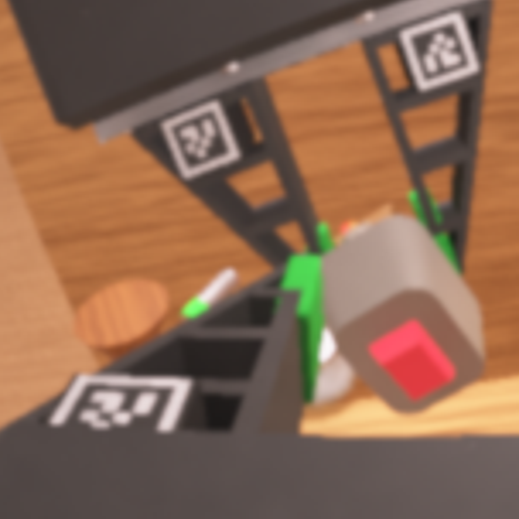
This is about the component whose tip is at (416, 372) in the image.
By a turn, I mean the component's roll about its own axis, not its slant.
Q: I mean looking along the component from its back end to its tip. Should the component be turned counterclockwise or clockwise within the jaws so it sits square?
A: counterclockwise
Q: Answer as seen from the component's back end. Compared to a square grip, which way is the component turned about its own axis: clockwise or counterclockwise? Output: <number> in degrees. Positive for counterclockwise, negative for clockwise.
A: -14
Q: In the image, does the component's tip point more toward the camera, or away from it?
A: toward
